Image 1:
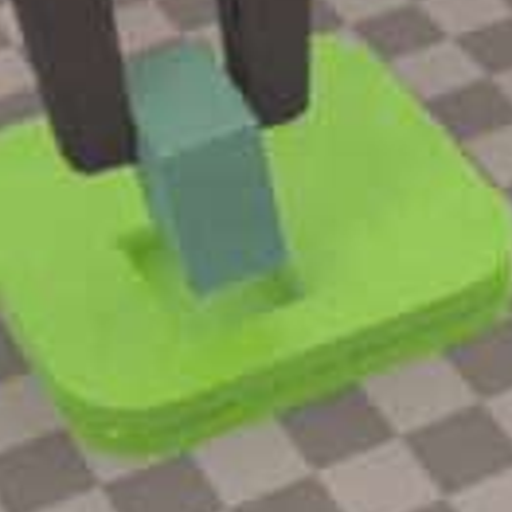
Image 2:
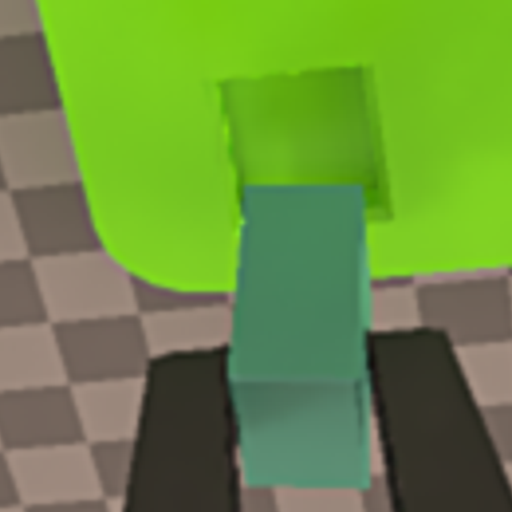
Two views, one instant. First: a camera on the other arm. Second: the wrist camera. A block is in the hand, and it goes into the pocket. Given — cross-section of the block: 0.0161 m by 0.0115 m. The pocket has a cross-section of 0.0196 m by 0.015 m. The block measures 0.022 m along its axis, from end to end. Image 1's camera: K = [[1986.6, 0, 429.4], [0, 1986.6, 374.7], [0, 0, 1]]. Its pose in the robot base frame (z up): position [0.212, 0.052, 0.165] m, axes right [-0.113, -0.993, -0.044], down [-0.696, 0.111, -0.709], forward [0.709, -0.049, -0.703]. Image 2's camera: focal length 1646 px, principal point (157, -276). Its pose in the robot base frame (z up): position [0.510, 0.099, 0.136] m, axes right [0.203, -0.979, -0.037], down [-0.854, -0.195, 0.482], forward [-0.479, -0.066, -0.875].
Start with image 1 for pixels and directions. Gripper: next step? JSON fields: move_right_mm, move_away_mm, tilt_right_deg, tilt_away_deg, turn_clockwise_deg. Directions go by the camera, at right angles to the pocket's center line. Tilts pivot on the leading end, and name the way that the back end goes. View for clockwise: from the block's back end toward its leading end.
{"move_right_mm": -1.3, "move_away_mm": 4.0, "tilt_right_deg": 4, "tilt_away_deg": 5, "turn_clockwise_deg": -3}
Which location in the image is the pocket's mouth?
(209, 266)
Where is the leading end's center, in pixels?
(216, 237)
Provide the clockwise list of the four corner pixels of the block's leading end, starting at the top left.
(146, 212), (236, 176), (289, 262), (195, 300)
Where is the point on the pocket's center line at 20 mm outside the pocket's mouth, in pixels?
(188, 133)
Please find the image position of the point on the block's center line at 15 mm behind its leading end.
(192, 142)
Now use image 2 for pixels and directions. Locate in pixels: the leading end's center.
(309, 237)
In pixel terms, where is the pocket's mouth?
(300, 152)
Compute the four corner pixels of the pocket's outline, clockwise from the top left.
(215, 88), (362, 72), (382, 214), (242, 227)
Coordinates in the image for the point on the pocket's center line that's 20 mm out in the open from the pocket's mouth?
(308, 305)
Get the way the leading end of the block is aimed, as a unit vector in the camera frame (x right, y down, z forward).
[0.11, -0.54, 0.83]
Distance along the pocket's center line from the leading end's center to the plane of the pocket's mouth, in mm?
7.7 mm
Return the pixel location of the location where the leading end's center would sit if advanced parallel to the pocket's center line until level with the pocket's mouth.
(306, 182)
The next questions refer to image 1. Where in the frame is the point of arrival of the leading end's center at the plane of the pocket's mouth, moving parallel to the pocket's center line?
(224, 286)
